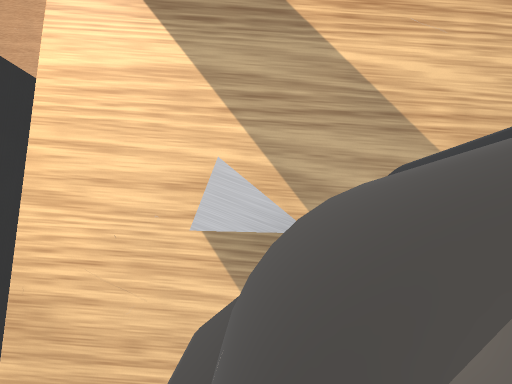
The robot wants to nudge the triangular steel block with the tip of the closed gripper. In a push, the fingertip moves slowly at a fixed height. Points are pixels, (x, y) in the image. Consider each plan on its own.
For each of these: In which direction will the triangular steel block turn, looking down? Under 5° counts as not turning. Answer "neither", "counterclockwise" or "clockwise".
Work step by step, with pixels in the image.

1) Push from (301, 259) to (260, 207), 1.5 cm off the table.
Center of mass: (241, 207)
Looking along the push, its line passes 0.9 cm right of the center of mass.
Pushing on the right turns it counterclockwise.
Answer: counterclockwise

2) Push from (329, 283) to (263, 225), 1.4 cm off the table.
Center of mass: (241, 207)
The line of the push goes through the center of mass.
The fingertip meets that side 51° from head-on, so it slides along it, and the force ends up right of the center of mass.
That turns it counterclockwise.
Answer: counterclockwise

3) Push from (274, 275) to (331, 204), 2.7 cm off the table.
Center of mass: (241, 207)
Looking along the push, its line passes 4.0 cm right of the center of mass.
Pushing on the right turns it counterclockwise.
Answer: counterclockwise

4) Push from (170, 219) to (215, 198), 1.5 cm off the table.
Center of mass: (241, 207)
Looking along the push, its line passes 1.2 cm left of the center of mass.
Pushing on the left turns it clockwise.
Answer: clockwise

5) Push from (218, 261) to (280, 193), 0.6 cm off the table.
Center of mass: (241, 207)
Looking along the push, its line passes 1.2 cm right of the center of mass.
Pushing on the right turns it counterclockwise.
Answer: counterclockwise
